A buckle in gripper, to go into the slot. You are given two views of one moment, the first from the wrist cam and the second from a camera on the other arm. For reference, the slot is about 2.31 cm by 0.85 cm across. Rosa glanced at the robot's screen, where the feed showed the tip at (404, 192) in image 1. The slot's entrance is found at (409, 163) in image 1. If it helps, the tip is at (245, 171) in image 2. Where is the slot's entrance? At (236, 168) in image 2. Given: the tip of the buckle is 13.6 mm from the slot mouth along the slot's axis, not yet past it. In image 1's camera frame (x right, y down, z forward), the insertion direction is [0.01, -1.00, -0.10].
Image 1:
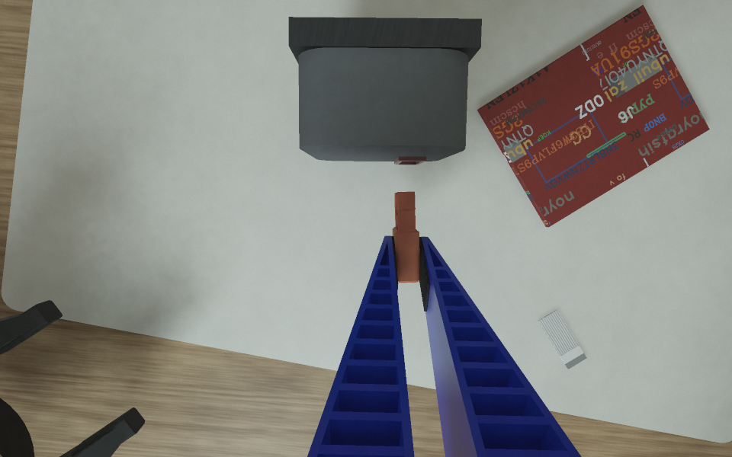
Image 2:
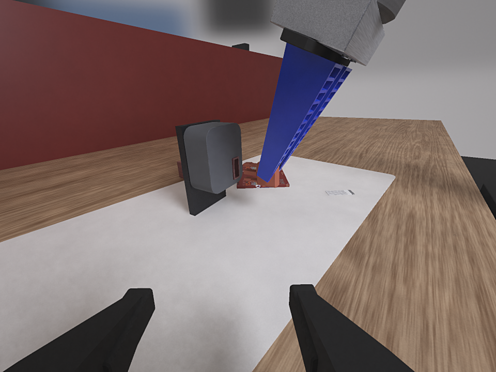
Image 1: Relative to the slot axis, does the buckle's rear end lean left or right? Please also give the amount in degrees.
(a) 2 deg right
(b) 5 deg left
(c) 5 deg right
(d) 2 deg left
a
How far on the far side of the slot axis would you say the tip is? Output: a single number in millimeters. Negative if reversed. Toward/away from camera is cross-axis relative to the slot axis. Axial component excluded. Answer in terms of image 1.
1
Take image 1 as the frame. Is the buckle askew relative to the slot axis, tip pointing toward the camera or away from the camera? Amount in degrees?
away, 1 deg
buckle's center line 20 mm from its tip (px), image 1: (405, 234)
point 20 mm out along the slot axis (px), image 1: (408, 205)
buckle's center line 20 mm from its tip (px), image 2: (260, 173)
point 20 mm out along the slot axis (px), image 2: (250, 170)
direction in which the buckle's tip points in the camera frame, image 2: [-0.86, -0.15, 0.48]
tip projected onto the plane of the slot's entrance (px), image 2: (235, 169)
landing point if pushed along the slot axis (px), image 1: (404, 163)
